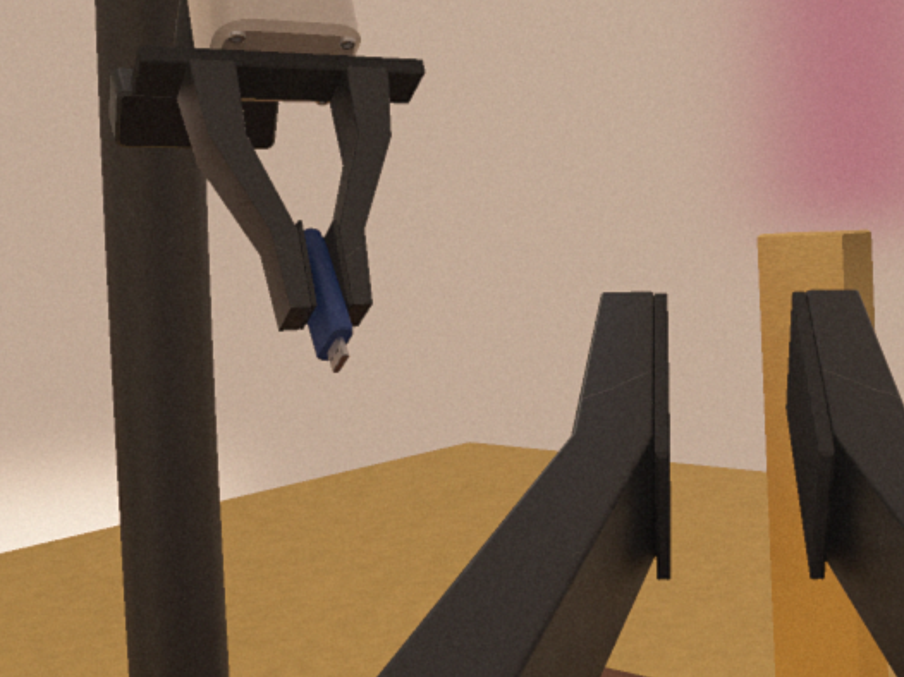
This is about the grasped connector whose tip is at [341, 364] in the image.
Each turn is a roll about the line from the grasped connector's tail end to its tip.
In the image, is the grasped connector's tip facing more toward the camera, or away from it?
toward
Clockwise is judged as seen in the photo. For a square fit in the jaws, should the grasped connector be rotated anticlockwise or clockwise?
anticlockwise
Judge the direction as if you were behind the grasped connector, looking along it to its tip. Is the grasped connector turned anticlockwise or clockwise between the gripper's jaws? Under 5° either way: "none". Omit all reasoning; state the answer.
anticlockwise
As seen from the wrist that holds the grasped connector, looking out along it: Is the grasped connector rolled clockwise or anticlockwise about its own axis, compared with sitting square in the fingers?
anticlockwise
